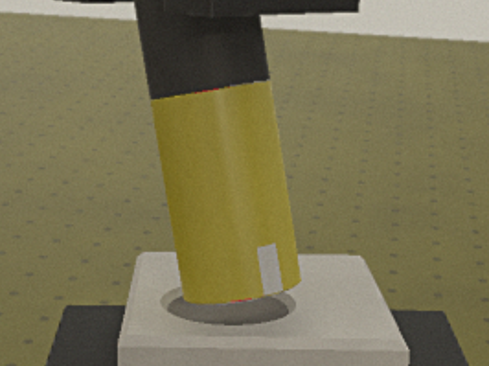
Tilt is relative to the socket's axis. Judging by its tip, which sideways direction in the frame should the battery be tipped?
Left
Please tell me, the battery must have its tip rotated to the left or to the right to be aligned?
To the left.
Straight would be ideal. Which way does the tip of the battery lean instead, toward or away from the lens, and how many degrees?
Toward the lens, 8°
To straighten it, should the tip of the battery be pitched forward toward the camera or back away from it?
The tip should be pitched back away from the camera.
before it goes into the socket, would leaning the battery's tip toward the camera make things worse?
yes
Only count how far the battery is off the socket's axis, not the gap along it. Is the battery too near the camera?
Yes
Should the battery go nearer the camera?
No
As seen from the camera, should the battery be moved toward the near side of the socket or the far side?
far
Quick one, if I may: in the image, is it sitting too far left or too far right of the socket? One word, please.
right
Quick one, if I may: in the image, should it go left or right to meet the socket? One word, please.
left
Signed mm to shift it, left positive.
1.7 mm
